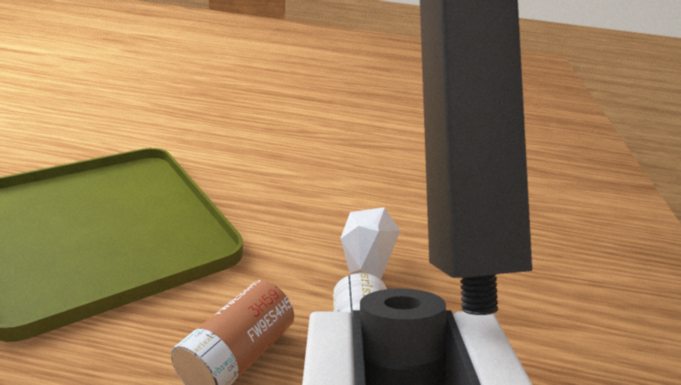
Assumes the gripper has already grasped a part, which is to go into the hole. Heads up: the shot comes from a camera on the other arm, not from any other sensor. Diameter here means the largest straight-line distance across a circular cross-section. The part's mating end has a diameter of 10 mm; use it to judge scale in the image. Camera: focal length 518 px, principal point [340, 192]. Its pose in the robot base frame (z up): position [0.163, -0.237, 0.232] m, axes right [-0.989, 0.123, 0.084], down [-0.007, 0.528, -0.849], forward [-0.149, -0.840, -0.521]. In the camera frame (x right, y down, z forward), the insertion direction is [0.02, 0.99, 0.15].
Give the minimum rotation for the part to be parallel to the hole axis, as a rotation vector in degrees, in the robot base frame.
[-5, -2, -1]
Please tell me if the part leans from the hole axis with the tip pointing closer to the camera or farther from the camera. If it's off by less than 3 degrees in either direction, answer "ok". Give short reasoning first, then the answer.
If it were straight, the part would be seen about 69° from end-on
It's seen about 73° from end-on
Its rear end leans 73 - 69 = 4° farther from the camera, so its tip points closer to the camera
Answer: closer
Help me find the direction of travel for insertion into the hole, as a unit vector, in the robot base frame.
[-0.05, 0.40, -0.92]
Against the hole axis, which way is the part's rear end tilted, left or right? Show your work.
Tip at [479, 310]
50 mm back along its center line: [471, 124]
If it were straight, that would be at [483, 124]
The difference has a component of 11.3 px left
At about 3.96 px/mm, that's 11.3 / 3.96 = 2.9 mm
Its rear end leans asin(2.9 / 50) = 3° that way, so its tip points right
Answer: left
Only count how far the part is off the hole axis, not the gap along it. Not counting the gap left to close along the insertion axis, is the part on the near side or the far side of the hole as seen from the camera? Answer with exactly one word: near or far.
near
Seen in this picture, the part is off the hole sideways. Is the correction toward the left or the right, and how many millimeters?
Toward the left, 21.2 mm
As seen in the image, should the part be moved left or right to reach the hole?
Left
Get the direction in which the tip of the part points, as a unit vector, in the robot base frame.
[-0.08, 0.47, -0.88]
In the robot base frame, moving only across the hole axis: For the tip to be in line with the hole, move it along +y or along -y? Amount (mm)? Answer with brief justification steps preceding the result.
Move right ≈ -21.2 mm, along [-0.94, 0.29, 0.17]
Move farther from the camera ≈ 4.8 mm, along [-0.33, -0.87, -0.36]
y: -21.2 × 0.29 + 4.8 × -0.87 = -10.3 mm
Answer: 10.3 mm -y
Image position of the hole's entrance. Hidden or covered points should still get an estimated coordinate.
[402, 302]
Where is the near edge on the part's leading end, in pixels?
[480, 315]
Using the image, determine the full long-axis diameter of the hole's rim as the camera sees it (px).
37
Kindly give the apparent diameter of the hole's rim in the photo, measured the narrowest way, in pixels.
13
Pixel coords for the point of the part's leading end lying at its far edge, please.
[478, 304]
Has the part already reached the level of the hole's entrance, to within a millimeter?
yes
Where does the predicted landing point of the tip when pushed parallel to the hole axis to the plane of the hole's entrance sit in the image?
[479, 312]
